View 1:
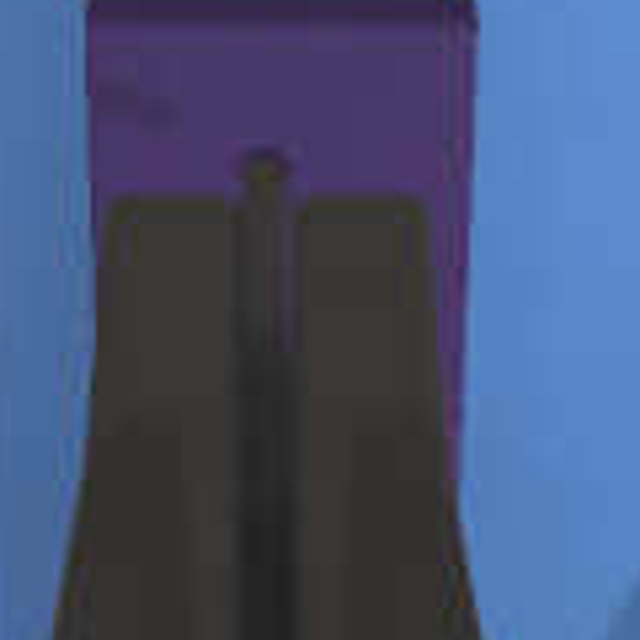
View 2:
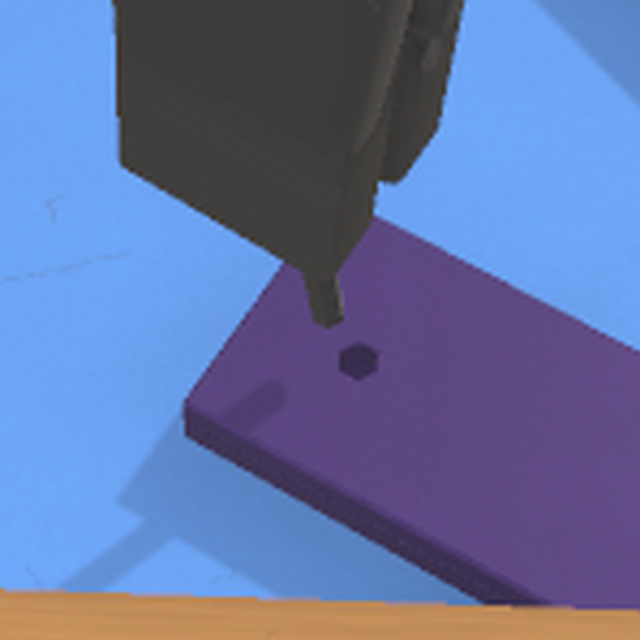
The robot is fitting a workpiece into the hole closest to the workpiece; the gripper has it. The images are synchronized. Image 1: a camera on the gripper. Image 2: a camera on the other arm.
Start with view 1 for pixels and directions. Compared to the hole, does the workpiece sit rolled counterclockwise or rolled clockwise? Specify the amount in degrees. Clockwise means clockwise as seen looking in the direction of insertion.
Unclear from this view: probably between 14 degrees clockwise and 17 degrees counterclockwise. A closer look or another angle would help.
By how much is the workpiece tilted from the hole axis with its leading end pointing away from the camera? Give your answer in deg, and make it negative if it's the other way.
+8
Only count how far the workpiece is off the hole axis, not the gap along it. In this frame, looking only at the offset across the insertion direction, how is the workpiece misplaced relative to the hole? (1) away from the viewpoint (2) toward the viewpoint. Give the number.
2
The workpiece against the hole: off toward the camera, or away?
toward the camera
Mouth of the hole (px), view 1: (263, 172)
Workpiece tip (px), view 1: (263, 176)
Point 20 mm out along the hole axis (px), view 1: (263, 352)
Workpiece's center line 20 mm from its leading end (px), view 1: (265, 320)
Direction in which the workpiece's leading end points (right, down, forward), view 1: [-0.01, -0.34, 0.94]
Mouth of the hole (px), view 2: (358, 360)
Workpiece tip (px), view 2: (329, 315)
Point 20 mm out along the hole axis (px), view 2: (359, 242)
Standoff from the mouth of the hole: 5.2 mm
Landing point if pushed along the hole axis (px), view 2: (329, 344)
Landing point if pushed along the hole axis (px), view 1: (263, 133)
